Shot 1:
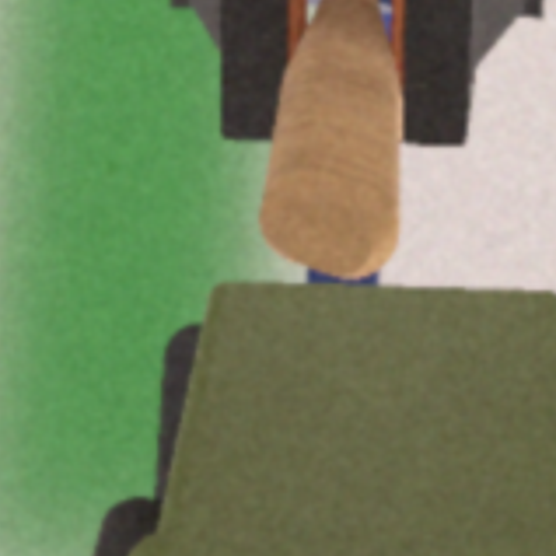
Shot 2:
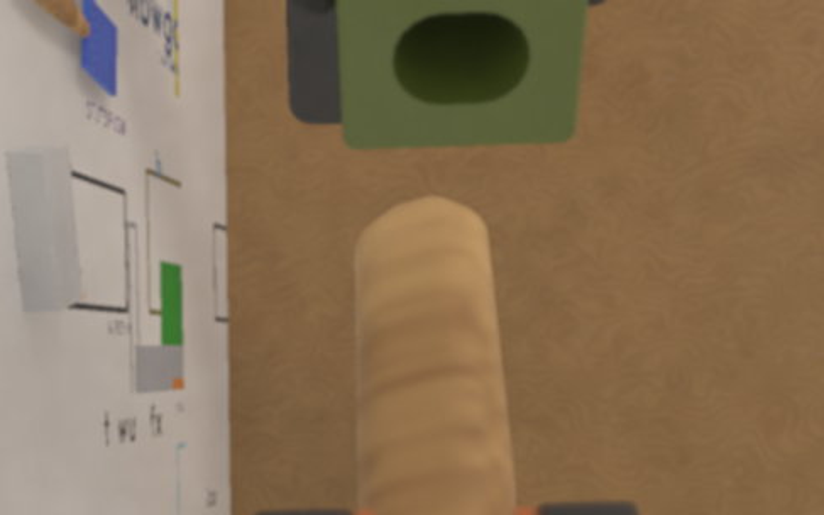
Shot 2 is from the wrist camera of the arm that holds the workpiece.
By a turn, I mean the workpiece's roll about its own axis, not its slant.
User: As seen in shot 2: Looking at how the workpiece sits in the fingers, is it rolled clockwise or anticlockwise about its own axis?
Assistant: anticlockwise
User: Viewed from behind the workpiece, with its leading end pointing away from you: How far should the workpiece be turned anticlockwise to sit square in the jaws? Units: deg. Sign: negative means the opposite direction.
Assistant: -18
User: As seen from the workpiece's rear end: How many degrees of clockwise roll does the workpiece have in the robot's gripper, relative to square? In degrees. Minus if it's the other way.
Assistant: -18
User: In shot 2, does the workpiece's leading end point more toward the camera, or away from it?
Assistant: away
